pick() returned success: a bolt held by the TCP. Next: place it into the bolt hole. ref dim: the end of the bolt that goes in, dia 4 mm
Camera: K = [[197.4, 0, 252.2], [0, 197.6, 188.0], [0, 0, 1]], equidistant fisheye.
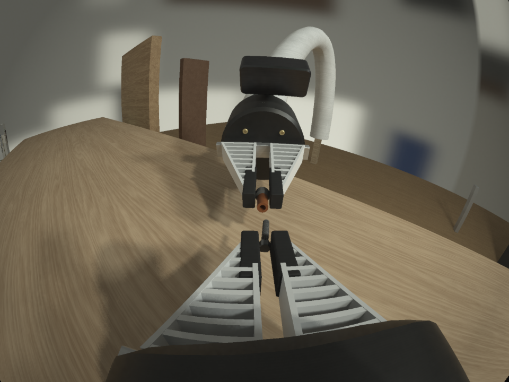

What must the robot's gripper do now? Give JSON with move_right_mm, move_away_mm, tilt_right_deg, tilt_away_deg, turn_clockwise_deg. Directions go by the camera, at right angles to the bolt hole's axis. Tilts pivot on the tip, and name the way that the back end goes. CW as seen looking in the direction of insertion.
{"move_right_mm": -2.1, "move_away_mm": -1.7, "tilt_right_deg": 4, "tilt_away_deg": -4, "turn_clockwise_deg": 0}
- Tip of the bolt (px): (266, 221)
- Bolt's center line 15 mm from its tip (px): (264, 238)
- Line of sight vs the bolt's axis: 38 degrees
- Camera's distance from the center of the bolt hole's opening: 13.0 cm
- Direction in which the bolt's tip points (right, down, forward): [0.10, -0.47, 0.88]
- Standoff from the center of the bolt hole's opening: 14 mm
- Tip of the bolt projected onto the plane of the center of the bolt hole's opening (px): (265, 209)
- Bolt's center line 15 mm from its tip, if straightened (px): (266, 237)
